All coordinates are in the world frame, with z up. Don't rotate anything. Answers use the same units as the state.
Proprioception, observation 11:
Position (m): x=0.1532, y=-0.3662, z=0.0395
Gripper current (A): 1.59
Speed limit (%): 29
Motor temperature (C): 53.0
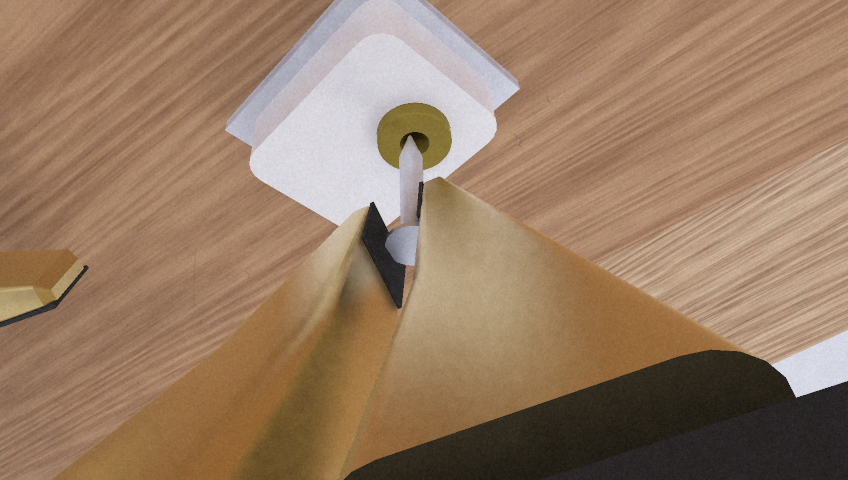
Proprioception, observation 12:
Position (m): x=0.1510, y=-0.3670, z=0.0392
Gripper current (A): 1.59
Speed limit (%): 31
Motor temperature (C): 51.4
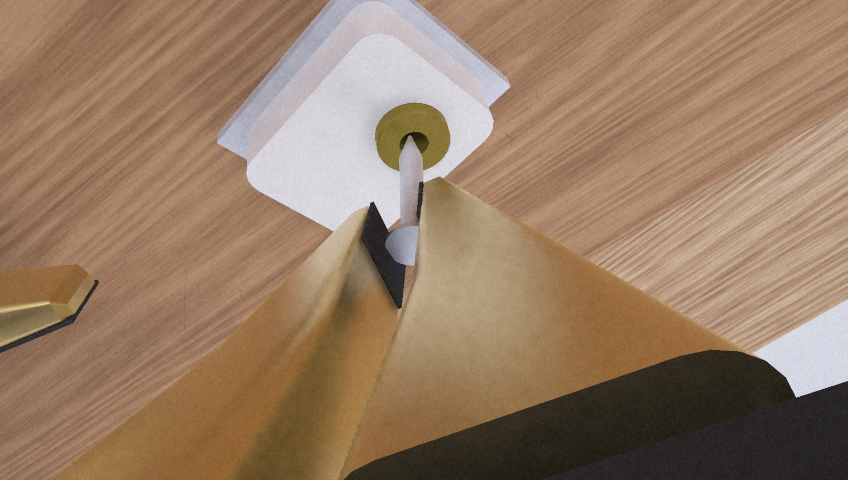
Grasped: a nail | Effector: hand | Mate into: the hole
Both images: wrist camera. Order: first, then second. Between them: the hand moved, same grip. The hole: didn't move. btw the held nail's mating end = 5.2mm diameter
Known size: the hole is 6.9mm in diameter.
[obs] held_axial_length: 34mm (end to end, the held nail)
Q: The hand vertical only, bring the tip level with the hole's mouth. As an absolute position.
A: x=0.1510, y=-0.3670, z=0.0374

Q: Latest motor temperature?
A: 51.4 C

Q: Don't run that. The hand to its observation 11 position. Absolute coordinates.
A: x=0.1532, y=-0.3662, z=0.0395
